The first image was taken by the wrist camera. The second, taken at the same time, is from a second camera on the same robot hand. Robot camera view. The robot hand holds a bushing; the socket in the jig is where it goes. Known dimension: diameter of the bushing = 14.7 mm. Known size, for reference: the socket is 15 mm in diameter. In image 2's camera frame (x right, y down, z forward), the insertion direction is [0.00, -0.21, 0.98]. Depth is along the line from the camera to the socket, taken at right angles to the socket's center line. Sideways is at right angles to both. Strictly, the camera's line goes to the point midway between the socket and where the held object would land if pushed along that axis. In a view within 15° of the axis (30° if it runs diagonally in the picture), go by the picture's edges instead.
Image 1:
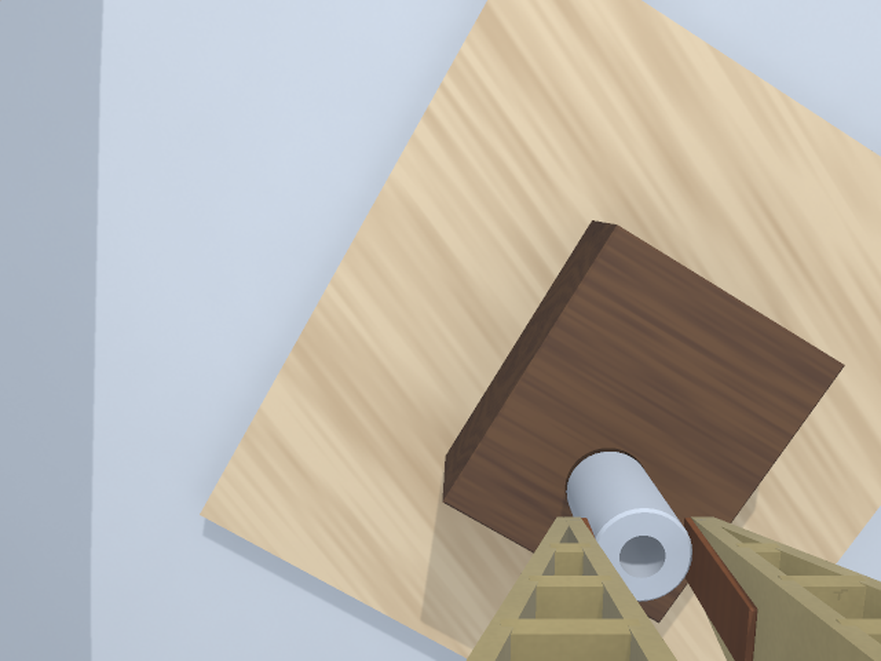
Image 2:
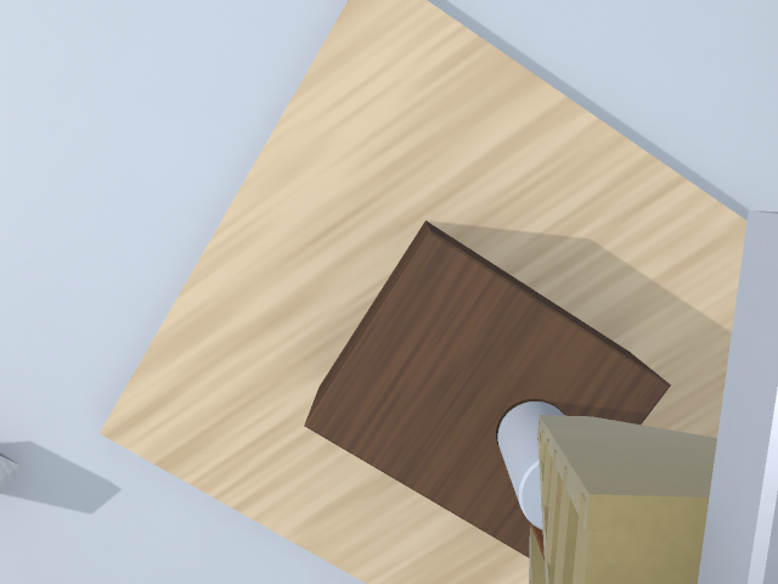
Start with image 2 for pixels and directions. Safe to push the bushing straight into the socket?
Yes. It's lined up and straight, so push it straight in.
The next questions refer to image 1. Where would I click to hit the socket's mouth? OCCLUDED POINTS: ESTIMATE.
(606, 487)
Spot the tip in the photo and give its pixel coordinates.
(608, 490)
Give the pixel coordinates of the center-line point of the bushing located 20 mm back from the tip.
(635, 542)
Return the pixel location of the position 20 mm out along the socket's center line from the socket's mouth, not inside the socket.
(632, 538)
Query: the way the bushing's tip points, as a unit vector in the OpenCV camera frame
[0.00, -0.20, 0.98]
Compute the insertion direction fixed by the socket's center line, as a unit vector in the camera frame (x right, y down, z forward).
[0.01, -0.20, 0.98]
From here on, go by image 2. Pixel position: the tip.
(534, 436)
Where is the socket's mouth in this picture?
(532, 433)
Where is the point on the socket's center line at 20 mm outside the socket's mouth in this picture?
(555, 479)
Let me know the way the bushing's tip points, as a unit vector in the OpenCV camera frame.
[0.00, -0.20, 0.98]
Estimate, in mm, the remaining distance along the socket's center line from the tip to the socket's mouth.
1 mm
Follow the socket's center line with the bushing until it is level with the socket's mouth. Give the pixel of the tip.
(533, 433)
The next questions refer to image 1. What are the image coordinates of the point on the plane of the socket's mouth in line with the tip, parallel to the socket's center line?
(606, 488)
